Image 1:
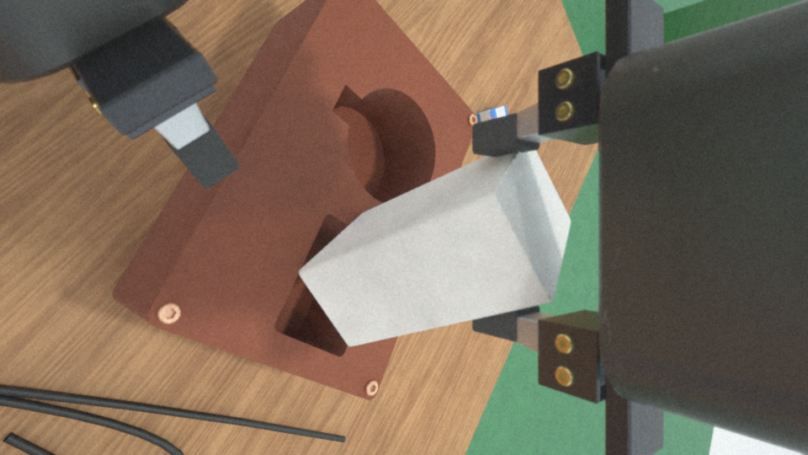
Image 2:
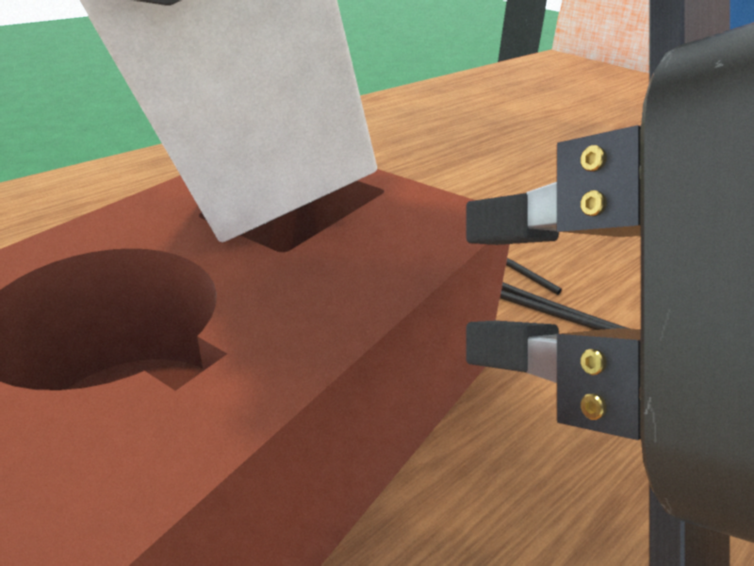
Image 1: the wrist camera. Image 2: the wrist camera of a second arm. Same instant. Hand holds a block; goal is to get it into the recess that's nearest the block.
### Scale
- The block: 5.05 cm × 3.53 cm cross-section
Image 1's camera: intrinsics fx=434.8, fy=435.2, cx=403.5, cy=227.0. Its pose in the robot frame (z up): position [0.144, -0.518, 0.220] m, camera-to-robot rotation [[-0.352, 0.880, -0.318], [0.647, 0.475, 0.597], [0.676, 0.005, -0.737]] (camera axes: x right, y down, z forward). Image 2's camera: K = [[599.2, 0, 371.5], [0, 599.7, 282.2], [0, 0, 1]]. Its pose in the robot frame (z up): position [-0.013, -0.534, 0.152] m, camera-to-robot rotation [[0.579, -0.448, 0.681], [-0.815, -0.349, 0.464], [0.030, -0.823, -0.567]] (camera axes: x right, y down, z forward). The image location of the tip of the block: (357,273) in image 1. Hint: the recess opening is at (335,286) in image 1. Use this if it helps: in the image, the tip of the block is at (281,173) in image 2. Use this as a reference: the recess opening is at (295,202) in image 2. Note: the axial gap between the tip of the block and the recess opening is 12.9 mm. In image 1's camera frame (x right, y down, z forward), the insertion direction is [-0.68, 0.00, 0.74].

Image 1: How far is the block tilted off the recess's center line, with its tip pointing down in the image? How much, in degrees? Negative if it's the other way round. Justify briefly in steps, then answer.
Tip at (357,273)
50 mm back along its center line: (459,237)
If it were straight, that would be at (449,286)
The difference has a component of 51.1 px up in the image
At about 2.98 px/mm, that's 51.1 / 2.98 = 17.1 mm
Its tail end leans asin(17.1 / 50) = 20° that way, so its tip points down in the image
Final answer: 20
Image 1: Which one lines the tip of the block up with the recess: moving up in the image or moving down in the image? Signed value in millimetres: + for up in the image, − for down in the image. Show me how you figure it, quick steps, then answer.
Tip at (357,273), recess at (335,286)
Gap along the axis ≈ 12.9 mm
Pushed straight in, it lands at (339,271)
Its miss has a component of 15.3 px up in the image
Scale that way ≈ 2.35 px/mm
Offset = 15.3 / 2.35 = 6.5 mm
Final answer: -6.5
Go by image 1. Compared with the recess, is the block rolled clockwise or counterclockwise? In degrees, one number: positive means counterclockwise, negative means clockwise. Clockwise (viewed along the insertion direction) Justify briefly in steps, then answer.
Across its tip, its midline runs from (334,238) to (380,307)
Matched to the recess, that would run from (325,255) to (386,290)
So it's rolled about 31° clockwise
Final answer: -31
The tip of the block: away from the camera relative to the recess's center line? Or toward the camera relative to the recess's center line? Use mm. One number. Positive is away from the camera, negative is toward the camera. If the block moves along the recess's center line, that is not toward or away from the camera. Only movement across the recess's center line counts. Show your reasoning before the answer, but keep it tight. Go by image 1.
Image 1: tip at (357,273), recess at (335,286)
Image 2: tip at (281,173), recess at (295,202)
Let g be the gap along the axis, d the offset away from image 1's camera, and s the offset downward in image 1
s ≈ -6.5 mm
In image 1 it looks 8.0 mm out along the axis: 0.56 g + 0.83 d + 0.03 s = 8.0
In image 2 it looks 9.1 mm out along the axis: 0.89 g + 0.2 d + 0.41 s = 9.1
Solving: g = 13.0 mm, d = 1.1 mm
Final answer: 1.1
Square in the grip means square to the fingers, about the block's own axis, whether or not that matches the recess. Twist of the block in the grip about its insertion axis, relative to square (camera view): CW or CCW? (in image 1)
CCW
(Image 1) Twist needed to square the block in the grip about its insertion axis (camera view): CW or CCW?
CW
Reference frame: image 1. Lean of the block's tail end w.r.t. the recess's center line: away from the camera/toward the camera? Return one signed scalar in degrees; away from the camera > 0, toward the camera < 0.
7
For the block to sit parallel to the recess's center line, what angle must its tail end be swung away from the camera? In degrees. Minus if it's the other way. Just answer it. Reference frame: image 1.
-7
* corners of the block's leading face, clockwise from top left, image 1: (296,272), (364,211), (404,275), (349,348)
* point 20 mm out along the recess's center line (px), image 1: (363,291)
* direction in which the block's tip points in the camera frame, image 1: [-0.76, 0.31, 0.57]
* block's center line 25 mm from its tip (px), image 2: (253,104)
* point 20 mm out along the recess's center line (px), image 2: (293,143)
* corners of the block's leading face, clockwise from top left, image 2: (191,175), (334,111), (379,170), (220,244)
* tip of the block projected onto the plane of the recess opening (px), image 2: (283,210)
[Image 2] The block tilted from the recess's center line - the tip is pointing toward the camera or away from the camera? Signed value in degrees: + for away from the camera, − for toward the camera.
15
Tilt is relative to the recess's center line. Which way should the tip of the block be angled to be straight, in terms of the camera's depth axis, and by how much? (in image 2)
Toward the camera, 15°
